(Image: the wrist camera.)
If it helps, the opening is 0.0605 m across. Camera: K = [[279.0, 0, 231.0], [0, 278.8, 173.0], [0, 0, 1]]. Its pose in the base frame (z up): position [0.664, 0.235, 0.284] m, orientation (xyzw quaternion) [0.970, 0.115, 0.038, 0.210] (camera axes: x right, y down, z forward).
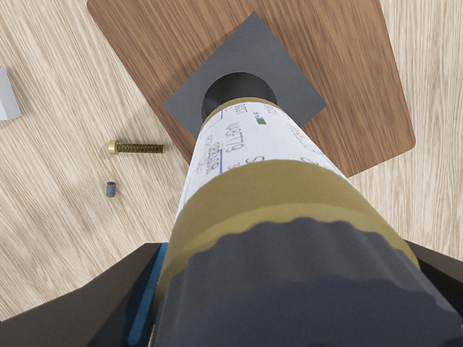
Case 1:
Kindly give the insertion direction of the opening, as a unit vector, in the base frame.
[0.00, 0.00, -1.00]
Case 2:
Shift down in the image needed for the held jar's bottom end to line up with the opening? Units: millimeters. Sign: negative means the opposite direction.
-1
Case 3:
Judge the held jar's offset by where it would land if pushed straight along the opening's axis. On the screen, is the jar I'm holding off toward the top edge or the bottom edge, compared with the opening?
bottom
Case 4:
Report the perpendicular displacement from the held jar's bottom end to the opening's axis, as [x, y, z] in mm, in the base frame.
[-0.3, 1.2, 0.0]
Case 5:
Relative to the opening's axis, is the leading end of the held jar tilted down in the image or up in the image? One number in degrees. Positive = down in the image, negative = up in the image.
0
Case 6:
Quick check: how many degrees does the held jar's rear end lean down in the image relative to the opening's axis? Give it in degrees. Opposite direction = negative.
0
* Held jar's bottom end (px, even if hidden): (247, 146)
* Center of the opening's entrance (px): (239, 112)
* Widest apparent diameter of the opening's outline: 77 px
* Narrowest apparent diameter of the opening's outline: 76 px
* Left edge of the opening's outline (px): (201, 112)
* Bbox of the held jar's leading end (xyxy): [201, 100, 292, 187]
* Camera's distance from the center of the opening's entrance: 22.6 cm
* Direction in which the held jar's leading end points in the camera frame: [-0.03, -0.42, 0.91]
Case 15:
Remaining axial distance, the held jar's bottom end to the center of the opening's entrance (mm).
Can't tell exactly from nearly end-on: about 60 to 84 mm. A side view would help.
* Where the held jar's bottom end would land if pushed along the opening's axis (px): (239, 114)
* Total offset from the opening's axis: 1 mm
